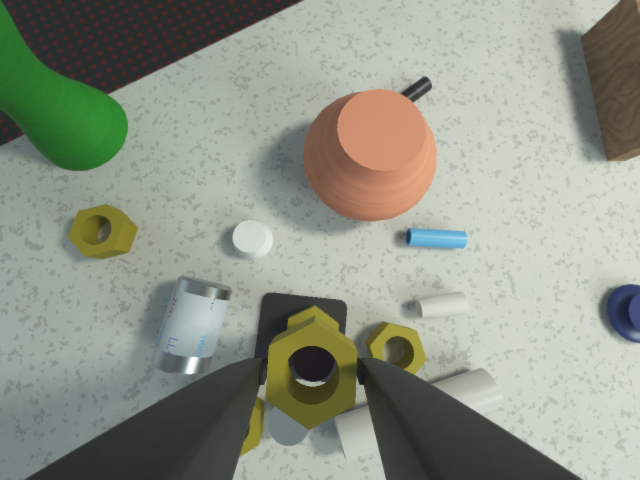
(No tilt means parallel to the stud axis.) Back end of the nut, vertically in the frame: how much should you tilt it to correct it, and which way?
3°, up
